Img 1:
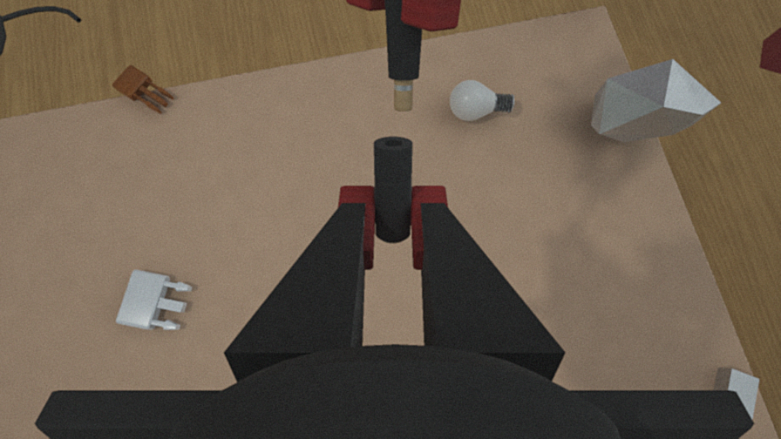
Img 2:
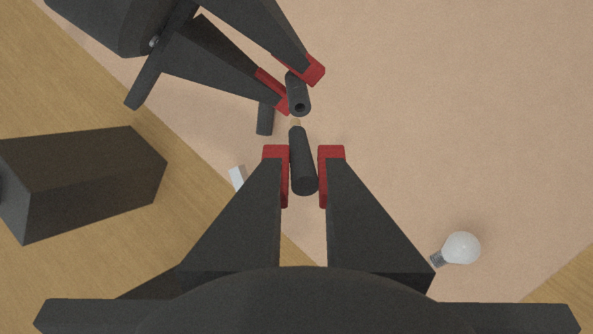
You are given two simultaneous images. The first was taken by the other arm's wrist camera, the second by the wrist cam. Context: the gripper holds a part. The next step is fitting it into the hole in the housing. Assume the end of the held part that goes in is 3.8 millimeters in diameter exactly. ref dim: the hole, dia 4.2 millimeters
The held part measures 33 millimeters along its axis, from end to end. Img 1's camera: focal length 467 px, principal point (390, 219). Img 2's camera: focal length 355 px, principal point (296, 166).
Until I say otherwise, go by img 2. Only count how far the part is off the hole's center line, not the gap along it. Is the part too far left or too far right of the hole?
left
